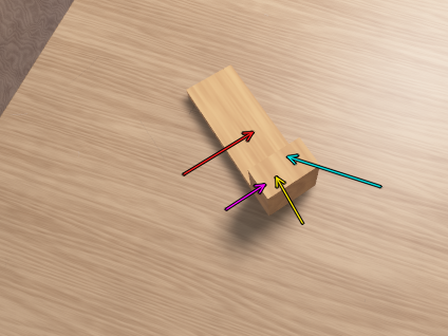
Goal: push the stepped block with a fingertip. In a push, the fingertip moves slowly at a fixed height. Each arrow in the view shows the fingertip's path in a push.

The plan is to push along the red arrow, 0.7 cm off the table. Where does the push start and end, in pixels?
From [183, 174] to [252, 132]

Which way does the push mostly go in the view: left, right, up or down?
right

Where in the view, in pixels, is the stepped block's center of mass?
[262, 152]

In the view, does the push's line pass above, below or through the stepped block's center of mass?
Above it

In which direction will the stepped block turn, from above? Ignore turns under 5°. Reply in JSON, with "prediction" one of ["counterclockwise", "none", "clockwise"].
{"prediction": "clockwise"}
